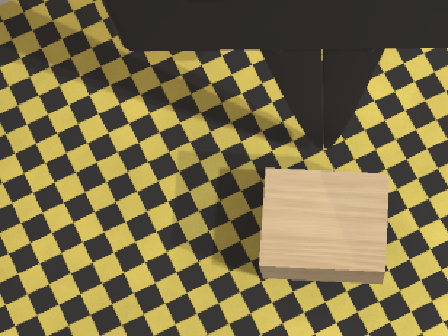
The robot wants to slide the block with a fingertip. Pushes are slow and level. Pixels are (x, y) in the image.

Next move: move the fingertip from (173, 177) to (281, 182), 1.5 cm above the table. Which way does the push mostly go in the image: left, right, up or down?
right

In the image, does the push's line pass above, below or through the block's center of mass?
Above it

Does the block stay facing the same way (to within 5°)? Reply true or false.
false
